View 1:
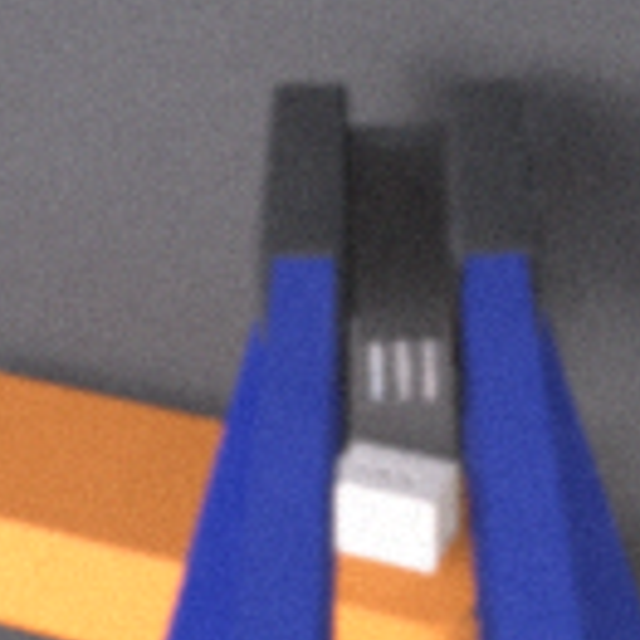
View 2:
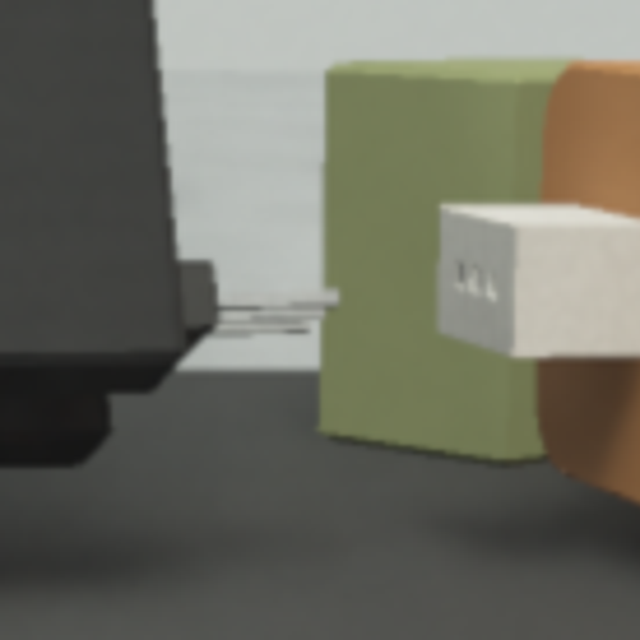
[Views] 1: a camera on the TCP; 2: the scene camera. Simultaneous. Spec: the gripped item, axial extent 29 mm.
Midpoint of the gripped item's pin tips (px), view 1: (403, 395)
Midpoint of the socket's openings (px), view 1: (386, 472)
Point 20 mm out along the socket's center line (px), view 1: (382, 301)
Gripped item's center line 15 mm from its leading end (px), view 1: (399, 262)
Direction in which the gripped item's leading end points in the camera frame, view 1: [0.02, 0.87, 0.49]
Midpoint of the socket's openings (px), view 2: (476, 280)
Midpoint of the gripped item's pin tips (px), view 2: (322, 311)
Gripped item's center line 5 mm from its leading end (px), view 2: (234, 314)
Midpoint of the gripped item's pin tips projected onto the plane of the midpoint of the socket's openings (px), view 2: (467, 309)
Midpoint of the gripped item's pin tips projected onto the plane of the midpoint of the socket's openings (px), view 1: (405, 464)
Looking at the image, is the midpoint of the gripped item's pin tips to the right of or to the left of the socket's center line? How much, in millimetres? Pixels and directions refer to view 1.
Right, 1.8 mm
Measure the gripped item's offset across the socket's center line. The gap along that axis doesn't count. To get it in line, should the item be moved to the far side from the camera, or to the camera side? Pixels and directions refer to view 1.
To the camera side, 1.1 mm.
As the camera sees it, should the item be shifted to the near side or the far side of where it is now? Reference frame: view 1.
the near side
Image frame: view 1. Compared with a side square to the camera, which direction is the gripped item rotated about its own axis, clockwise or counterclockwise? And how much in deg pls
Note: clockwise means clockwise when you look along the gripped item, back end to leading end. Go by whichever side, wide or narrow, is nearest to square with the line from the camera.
Can't tell exactly from this view: somewhere between 22.0° clockwise and 10.0° counterclockwise. I'd look again from closer, or from another side.
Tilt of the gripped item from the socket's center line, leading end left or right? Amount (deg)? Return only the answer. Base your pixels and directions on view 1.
Right, 0.4°
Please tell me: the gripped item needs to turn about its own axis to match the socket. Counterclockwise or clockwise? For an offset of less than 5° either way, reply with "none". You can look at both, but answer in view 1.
Clockwise
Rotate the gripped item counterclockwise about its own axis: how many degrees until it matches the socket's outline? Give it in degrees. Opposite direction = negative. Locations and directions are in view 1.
-22.0
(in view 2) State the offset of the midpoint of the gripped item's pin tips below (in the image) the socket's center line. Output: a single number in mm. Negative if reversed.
1.6
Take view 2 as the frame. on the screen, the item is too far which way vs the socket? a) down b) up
a
